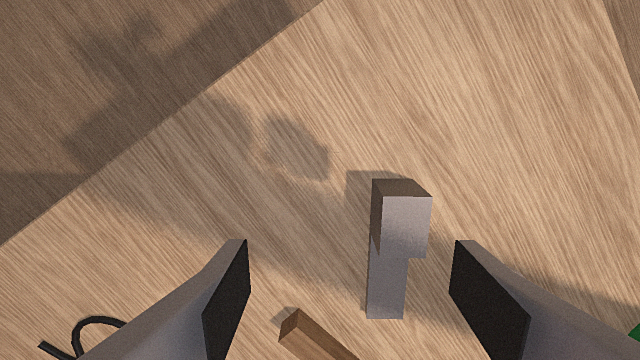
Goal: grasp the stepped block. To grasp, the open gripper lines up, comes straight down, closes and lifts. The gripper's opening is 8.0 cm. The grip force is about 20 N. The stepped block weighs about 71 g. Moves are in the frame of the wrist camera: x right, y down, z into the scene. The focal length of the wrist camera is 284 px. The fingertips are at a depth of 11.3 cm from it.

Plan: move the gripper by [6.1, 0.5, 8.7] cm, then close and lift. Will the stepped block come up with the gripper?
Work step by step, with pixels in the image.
Open fingertips: [366, 236] and [481, 236]
Their height above the table: 2.8 cm
Way in: clear.
The fingers overlap it by 1.5 cm from their tips.
Width at the pads: 3.0 cm
Once gripped, the pads press on it head-on.
Weight: about 71 g
Center of mass: [393, 234], 0.3 cm horizontally from the middle of where it's gripped
The pads can hold that.
Answer: Yes
